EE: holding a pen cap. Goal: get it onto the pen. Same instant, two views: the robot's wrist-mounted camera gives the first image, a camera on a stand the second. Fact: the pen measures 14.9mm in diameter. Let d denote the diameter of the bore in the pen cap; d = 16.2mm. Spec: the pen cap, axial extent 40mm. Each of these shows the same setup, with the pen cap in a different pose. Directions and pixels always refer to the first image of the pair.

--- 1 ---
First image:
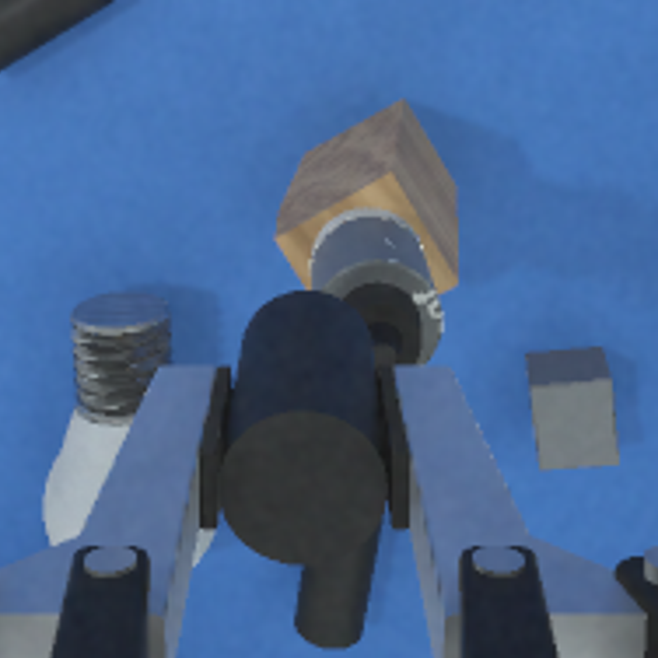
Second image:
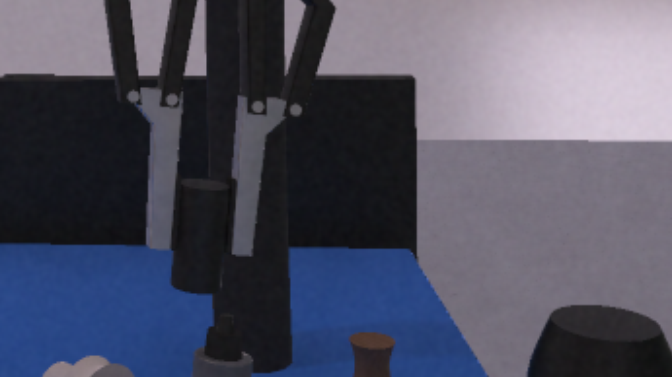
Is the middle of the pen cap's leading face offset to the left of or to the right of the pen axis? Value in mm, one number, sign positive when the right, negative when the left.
-11.5
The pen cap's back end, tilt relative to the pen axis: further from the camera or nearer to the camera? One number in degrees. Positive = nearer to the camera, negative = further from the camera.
-2
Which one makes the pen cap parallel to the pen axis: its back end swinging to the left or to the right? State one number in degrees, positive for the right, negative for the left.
1

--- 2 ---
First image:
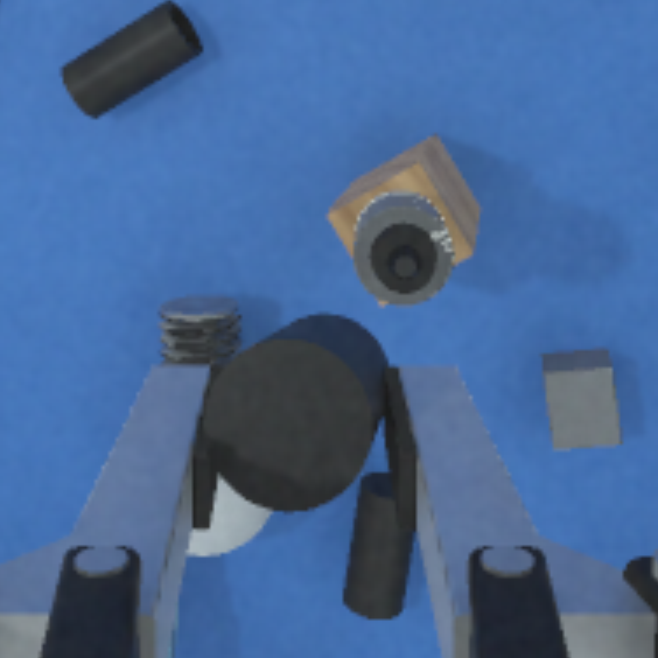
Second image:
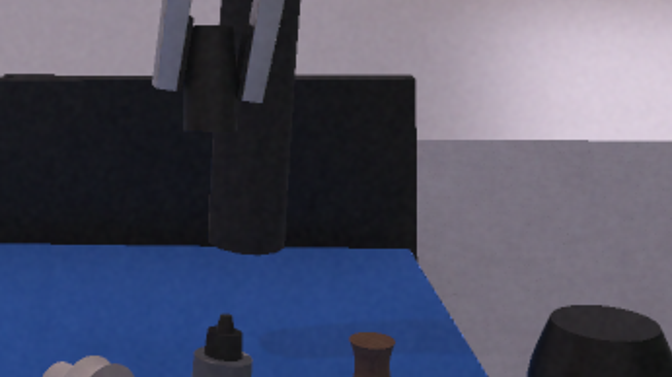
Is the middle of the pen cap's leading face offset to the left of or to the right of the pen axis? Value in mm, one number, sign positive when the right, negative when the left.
-13.6
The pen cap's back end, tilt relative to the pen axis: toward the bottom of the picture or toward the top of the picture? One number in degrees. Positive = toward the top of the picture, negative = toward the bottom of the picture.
7
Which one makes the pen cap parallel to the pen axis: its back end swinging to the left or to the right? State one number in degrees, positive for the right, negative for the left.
4

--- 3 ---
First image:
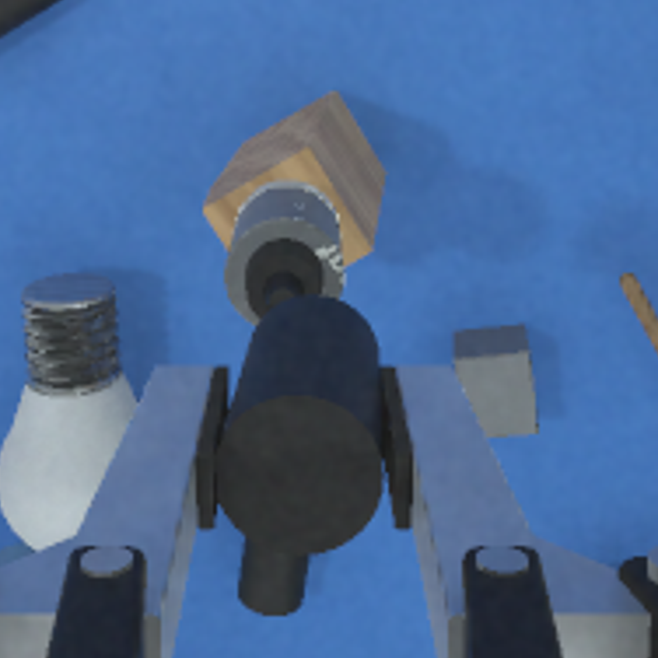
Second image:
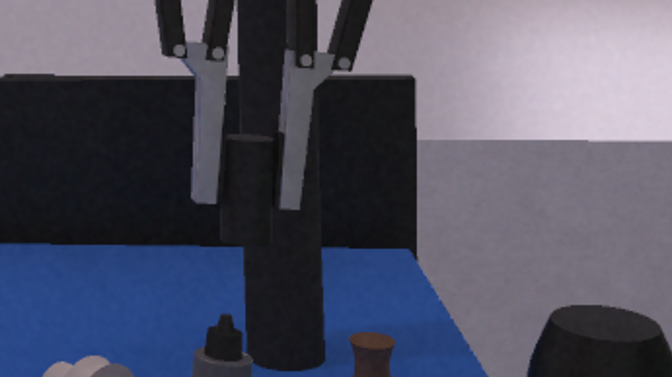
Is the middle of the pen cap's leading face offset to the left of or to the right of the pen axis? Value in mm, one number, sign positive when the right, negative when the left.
5.2
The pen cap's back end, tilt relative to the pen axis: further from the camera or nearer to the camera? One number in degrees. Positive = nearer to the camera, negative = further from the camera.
0
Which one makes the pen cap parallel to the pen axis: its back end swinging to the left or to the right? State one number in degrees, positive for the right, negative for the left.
3
